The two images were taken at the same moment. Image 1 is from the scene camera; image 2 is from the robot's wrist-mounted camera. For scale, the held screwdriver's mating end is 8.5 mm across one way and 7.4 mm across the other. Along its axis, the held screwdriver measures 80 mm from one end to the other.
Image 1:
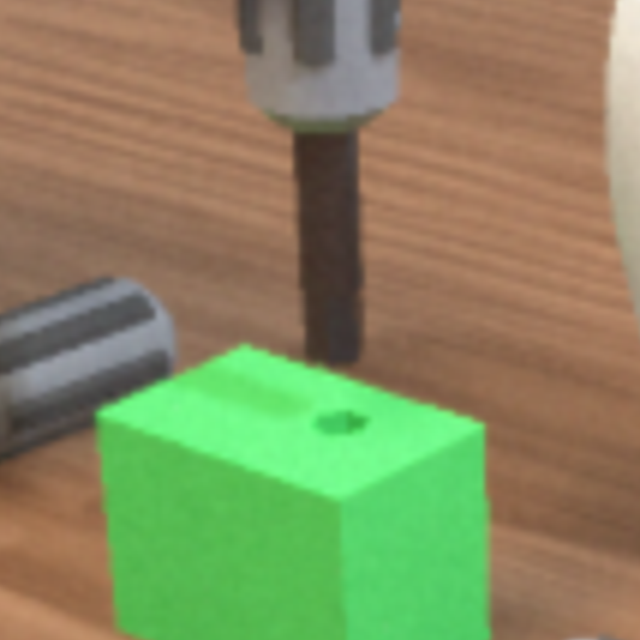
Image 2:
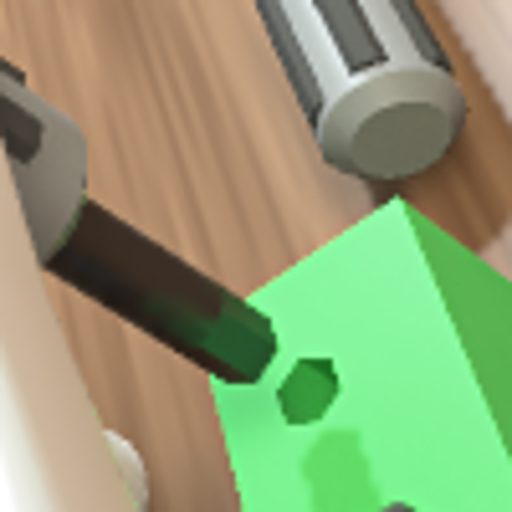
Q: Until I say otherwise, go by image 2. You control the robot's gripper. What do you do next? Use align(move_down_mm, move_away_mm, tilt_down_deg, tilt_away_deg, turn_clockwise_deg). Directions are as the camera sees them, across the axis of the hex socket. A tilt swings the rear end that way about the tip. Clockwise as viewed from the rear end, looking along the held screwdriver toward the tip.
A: align(0.1, 0.1, 0, 0, 0)
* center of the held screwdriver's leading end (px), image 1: [335, 356]
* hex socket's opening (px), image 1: [339, 423]
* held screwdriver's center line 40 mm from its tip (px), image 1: [321, 62]
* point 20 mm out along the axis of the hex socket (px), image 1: [332, 283]
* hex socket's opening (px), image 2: [308, 390]
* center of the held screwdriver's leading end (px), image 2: [251, 352]
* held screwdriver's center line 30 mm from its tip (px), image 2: [56, 226]
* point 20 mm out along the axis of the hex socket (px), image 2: [187, 312]
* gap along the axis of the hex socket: 9.7 mm
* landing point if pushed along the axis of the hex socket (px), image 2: [309, 390]
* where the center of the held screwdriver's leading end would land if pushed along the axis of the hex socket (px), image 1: [339, 423]
